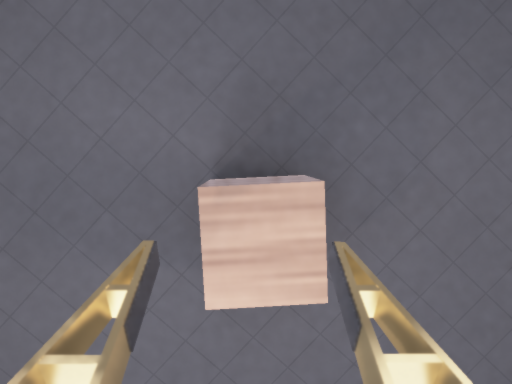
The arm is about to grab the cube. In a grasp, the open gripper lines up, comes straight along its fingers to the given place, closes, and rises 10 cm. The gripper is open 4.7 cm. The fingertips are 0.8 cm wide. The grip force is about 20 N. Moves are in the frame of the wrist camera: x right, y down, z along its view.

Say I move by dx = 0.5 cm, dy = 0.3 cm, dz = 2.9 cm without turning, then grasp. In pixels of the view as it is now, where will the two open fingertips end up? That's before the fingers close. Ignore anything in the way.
[194, 248] and [326, 249]

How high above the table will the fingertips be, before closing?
2.8 cm

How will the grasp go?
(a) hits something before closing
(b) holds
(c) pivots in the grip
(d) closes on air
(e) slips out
b
